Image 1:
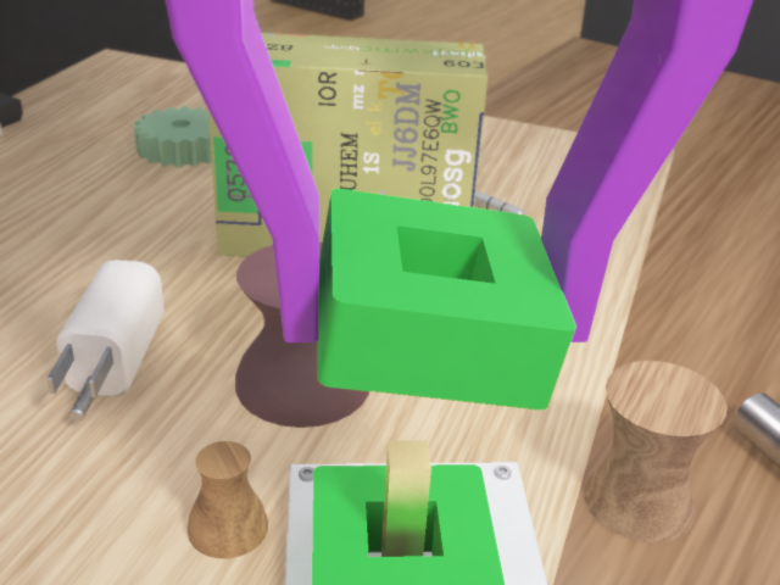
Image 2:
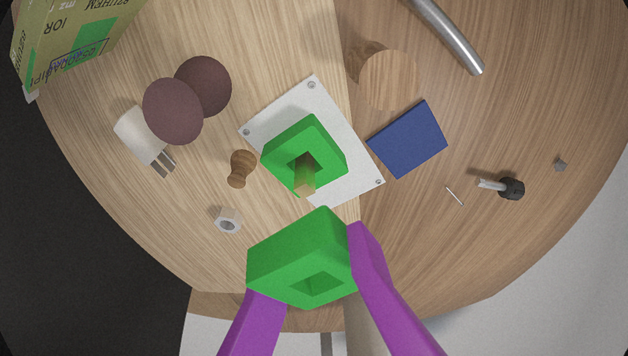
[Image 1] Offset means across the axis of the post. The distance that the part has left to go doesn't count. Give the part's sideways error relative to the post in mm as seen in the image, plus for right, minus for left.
+2 mm
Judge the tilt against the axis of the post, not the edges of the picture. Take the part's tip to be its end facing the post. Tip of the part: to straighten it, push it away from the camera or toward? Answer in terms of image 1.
Away
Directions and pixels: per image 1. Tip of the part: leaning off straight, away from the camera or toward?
Toward
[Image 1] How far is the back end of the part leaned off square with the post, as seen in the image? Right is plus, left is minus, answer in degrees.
8°
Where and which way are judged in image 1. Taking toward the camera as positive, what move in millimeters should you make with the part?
-5 mm
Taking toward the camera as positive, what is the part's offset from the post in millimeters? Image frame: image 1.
5 mm
